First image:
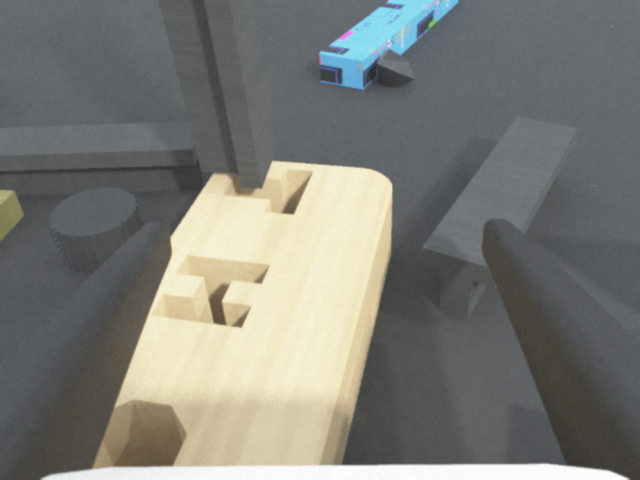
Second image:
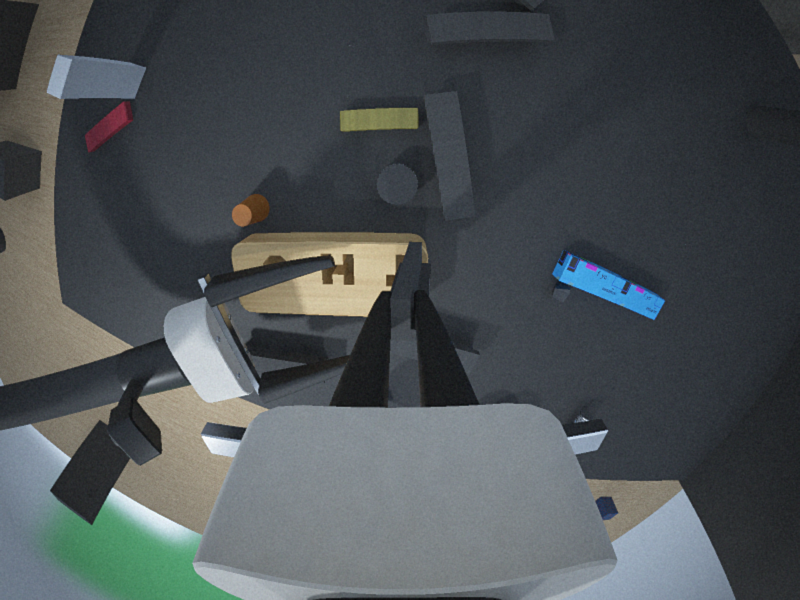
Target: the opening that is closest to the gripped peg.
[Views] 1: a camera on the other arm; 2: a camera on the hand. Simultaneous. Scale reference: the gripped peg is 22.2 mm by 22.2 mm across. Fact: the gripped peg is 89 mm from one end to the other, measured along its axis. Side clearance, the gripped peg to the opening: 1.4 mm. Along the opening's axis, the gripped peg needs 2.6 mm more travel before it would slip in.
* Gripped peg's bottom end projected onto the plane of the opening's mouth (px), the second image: (415, 255)
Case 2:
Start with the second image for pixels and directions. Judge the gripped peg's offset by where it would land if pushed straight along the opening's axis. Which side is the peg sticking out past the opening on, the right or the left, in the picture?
right
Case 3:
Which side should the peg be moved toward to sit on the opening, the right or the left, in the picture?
left
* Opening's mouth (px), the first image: (266, 188)
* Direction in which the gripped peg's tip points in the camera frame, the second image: [0.12, -0.45, 0.89]
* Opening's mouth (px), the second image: (403, 271)
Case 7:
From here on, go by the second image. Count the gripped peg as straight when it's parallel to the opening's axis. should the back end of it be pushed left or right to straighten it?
right
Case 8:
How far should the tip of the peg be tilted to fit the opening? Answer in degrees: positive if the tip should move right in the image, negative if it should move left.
-7°
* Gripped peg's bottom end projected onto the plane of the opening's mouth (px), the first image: (238, 171)
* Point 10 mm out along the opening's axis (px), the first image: (263, 161)
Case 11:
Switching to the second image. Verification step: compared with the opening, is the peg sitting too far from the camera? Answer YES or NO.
NO
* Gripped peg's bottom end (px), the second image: (415, 256)
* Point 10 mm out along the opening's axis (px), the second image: (403, 276)
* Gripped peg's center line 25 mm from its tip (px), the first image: (224, 99)
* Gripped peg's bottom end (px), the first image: (237, 165)
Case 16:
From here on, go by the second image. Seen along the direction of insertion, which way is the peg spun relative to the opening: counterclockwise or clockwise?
It's spun counterclockwise.
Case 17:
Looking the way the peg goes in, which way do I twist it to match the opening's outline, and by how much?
Clockwise, 2°
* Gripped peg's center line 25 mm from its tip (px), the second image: (412, 269)
